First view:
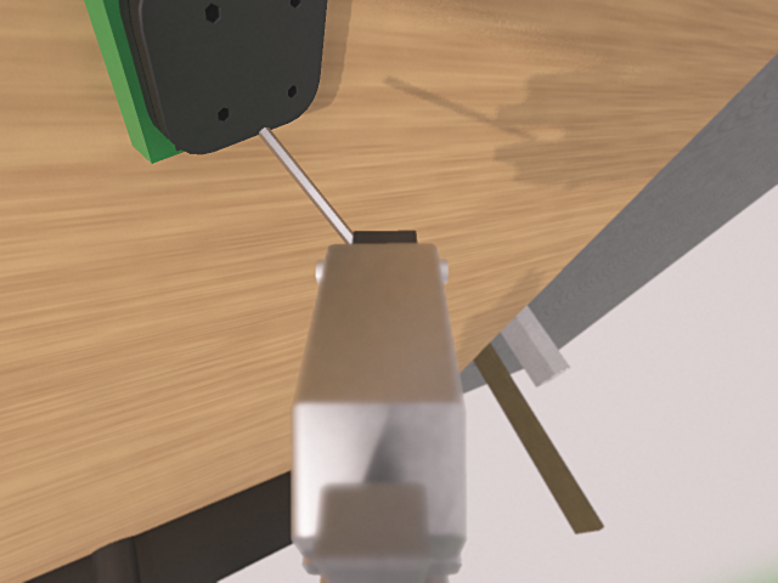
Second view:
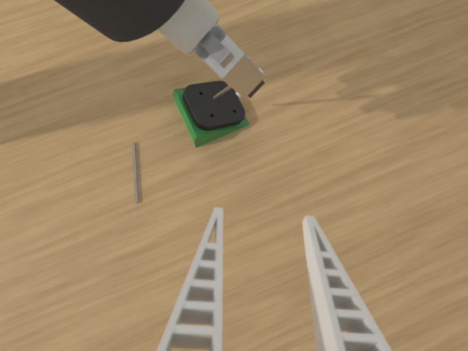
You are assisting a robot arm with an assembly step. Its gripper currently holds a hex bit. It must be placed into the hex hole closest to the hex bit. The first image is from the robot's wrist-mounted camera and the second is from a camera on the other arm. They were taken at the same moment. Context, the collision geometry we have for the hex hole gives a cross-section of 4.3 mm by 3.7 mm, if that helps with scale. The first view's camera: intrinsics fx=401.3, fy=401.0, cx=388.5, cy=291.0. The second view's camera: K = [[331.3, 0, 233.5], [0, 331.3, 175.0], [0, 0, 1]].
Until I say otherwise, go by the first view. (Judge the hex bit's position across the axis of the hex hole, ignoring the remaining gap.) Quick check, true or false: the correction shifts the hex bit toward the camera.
False
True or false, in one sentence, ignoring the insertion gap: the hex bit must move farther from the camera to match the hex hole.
True, it must move farther from the camera.
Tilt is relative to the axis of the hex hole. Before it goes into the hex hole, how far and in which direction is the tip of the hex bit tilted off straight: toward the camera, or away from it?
16° toward the camera
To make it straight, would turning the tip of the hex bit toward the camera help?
No
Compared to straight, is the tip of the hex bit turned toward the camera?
Yes
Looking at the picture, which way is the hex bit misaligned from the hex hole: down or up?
Up
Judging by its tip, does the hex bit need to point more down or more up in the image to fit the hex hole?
down
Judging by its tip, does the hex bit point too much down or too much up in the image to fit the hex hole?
up
